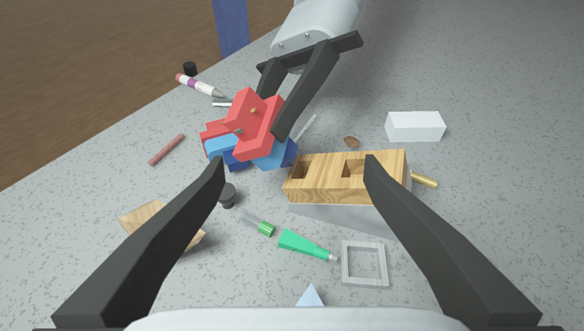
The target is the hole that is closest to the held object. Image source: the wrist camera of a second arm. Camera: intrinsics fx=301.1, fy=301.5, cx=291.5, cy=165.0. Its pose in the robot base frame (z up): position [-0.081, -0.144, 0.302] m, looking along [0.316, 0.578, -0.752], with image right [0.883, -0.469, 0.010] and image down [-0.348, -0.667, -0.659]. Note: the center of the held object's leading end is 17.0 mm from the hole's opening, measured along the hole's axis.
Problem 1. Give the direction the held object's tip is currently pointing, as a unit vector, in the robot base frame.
[0.51, -0.28, -0.82]
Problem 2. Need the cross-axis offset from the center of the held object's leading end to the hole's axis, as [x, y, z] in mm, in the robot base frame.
[3.5, -3.0, 1.9]
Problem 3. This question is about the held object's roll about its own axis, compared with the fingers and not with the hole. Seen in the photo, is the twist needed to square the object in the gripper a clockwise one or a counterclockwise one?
It's a clockwise twist.
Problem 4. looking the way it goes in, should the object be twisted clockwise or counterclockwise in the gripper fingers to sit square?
clockwise
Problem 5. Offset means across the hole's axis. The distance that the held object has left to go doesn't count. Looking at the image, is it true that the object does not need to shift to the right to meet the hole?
No
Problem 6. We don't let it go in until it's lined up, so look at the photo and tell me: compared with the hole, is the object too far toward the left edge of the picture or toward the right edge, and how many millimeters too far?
Toward the left edge, 4.3 mm
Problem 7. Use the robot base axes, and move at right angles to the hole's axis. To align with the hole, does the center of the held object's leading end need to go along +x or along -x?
+x
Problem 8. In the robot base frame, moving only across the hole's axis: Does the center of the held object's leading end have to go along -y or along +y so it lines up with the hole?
-y
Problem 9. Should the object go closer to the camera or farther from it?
Closer
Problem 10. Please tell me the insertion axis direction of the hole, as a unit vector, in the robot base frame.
[0.27, -0.27, -0.92]
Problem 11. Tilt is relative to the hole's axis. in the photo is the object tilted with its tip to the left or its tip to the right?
right
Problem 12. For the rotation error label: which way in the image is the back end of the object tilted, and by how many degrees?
Left, 15°
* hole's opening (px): (301, 169)
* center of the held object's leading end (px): (290, 157)
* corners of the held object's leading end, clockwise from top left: (287, 149), (298, 147), (293, 165), (282, 168)
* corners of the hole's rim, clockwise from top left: (297, 161), (311, 160), (305, 178), (290, 178)
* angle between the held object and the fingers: 90°
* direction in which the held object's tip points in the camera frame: [0.57, 0.54, 0.61]
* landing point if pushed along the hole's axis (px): (296, 170)
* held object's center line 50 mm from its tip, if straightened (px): (269, 115)
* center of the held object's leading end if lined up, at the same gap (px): (295, 157)
